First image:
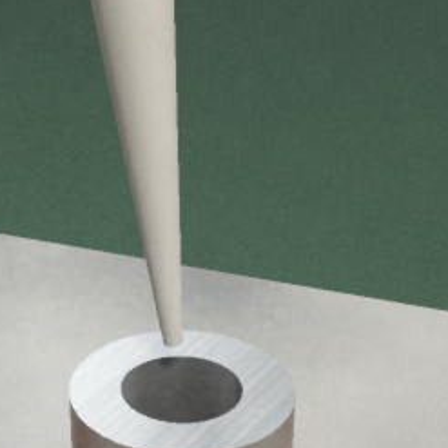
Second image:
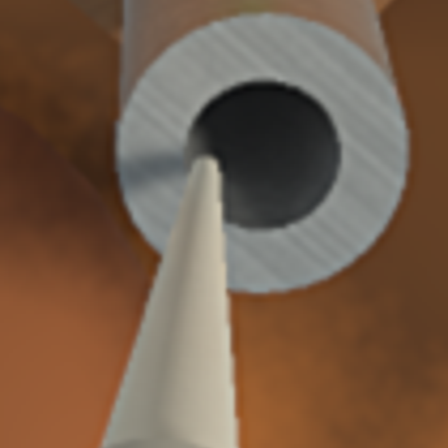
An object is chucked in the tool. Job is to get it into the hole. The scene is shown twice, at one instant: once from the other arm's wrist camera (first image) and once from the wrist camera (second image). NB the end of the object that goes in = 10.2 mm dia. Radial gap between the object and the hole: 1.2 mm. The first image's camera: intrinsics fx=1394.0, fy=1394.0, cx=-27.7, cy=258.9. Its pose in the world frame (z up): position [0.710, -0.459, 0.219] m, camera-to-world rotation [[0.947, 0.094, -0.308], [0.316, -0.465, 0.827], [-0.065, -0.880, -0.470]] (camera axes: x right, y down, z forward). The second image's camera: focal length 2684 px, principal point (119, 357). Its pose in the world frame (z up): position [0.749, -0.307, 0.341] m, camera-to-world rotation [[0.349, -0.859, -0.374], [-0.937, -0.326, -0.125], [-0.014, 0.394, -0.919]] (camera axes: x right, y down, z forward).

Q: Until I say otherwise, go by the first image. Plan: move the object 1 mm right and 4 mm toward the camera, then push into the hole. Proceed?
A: No. Swing the object's back end 6° right and 3° toward the camera, pivoting on its tip. Then make that move, and slide it straight in.
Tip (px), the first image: (173, 342)
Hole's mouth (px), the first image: (181, 388)
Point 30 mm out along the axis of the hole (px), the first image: (182, 119)
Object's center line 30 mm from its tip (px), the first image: (141, 70)
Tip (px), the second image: (205, 168)
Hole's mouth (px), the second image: (262, 156)
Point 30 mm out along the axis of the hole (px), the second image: (277, 298)
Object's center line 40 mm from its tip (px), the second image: (173, 426)
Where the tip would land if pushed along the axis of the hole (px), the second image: (204, 156)
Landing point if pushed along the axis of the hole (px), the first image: (173, 364)

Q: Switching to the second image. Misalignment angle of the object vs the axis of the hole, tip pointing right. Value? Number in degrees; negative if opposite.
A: +4

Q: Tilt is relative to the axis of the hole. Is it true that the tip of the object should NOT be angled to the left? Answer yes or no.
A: no

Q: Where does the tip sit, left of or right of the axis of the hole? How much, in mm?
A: Left, 5 mm
